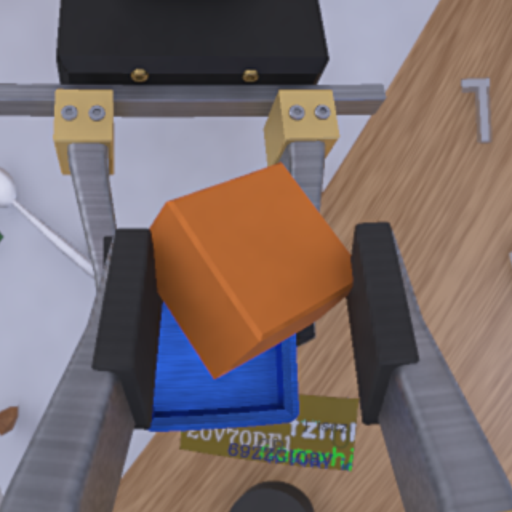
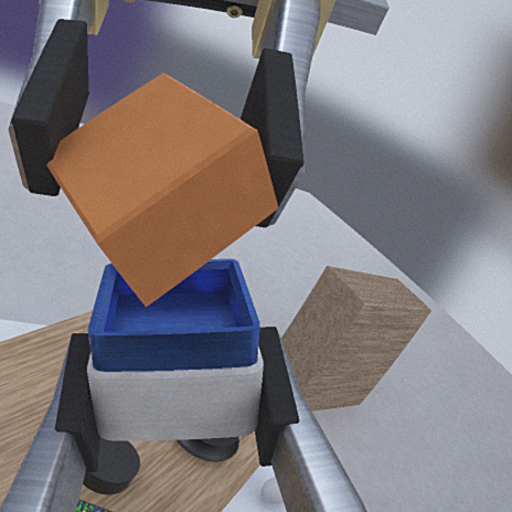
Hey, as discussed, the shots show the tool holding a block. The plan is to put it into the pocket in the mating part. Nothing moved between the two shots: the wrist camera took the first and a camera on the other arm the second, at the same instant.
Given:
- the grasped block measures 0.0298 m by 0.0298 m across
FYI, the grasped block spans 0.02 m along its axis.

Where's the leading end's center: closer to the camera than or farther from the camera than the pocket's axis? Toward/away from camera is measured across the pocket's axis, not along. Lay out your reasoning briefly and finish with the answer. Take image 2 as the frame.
Leading end at [174, 215], pocket at [172, 292]
Gap along the axis ≈ 26.3 mm
Pushed straight in, it lands at [177, 327]
Its miss has a component of 35.3 px closer to the camera
Scale that way ≈ 2.1 px/mm
Offset = 35.3 / 2.1 = 16.8 mm
So: Closer
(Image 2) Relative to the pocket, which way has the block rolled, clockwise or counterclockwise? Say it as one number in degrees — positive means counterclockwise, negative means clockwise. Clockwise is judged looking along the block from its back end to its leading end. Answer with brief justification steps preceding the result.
Across its leading end, its midline runs from [116, 256] to [229, 175]
Matched to the pocket, that would run from [109, 236] to [241, 193]
So it's rolled about 25° counterclockwise
So: 25
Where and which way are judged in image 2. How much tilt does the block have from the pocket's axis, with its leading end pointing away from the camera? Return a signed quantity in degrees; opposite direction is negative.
29
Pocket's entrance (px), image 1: [218, 353]
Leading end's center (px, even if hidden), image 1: [228, 290]
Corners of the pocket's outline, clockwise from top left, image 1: [149, 291], [280, 285], [286, 410], [154, 419]
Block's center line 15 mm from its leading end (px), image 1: [260, 255]
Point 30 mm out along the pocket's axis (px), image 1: [238, 372]
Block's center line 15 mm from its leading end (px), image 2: [146, 162]
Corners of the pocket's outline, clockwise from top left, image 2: [115, 267], [227, 263], [245, 322], [102, 327]
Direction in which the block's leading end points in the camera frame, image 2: [0.34, 0.63, 0.70]
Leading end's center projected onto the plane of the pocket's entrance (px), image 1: [212, 286]
